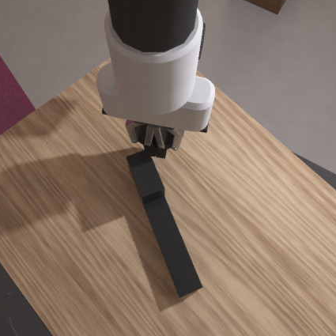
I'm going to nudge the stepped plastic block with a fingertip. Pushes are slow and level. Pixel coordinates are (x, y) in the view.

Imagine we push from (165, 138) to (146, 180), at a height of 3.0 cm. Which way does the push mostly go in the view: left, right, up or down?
down

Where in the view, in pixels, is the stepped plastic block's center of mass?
(156, 206)

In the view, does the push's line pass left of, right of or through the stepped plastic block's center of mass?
Left of it

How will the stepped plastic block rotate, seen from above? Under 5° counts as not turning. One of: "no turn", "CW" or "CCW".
CCW
